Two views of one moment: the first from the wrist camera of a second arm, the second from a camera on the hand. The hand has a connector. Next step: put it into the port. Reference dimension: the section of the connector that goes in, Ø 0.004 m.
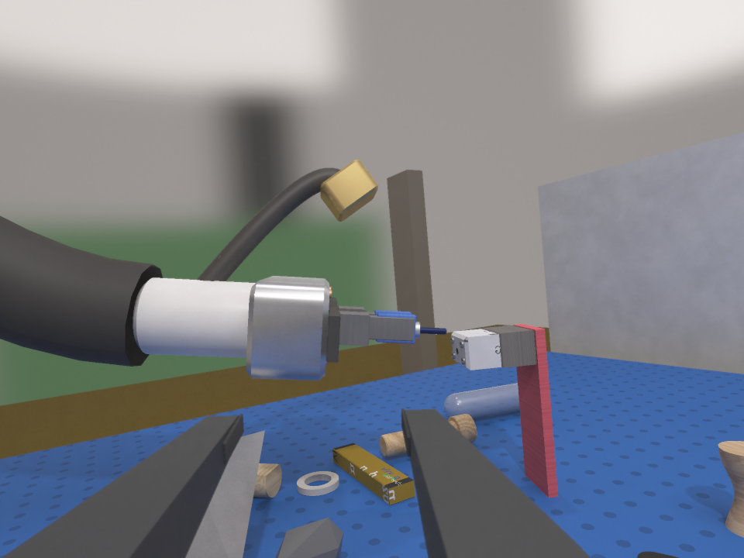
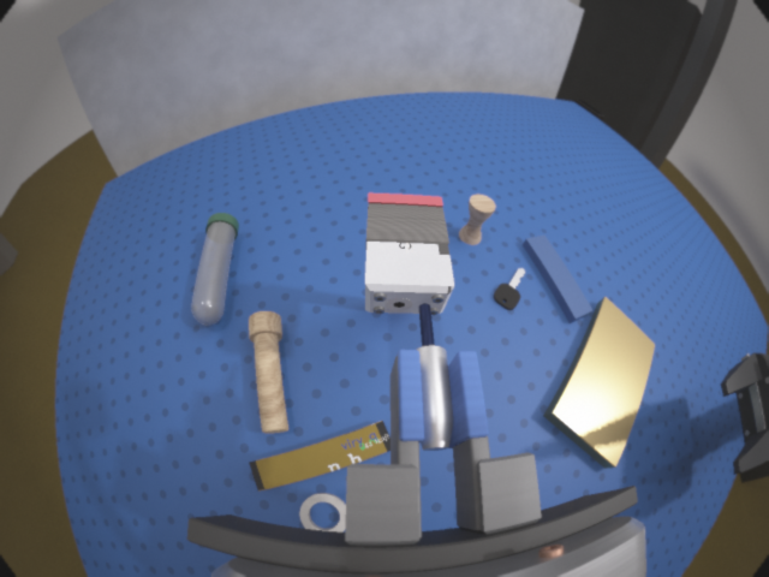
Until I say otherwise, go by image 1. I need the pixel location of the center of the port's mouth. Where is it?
[457, 351]
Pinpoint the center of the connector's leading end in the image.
[446, 331]
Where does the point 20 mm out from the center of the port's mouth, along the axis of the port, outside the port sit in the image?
[427, 354]
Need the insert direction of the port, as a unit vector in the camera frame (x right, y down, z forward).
[0.99, -0.08, 0.10]
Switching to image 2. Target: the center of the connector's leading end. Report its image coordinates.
[424, 305]
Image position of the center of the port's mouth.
[399, 304]
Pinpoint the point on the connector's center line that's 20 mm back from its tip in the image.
[429, 360]
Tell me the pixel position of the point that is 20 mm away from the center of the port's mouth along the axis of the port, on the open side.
[400, 353]
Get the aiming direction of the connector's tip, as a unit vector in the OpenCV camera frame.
[0.00, -0.77, 0.64]
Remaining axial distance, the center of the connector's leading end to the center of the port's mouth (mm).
8 mm
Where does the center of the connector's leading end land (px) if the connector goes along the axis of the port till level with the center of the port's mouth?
[422, 285]
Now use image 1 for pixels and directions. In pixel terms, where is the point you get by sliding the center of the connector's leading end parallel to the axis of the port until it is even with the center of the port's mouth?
[458, 330]
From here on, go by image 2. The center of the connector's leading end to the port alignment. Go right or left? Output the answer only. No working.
left
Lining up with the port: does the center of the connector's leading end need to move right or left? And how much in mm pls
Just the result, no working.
9 mm left
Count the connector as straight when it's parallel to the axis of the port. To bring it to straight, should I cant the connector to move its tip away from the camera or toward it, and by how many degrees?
Tip toward the camera, 8°
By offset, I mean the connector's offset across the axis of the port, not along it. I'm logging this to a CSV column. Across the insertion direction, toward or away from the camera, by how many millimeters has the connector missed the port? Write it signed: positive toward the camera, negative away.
13
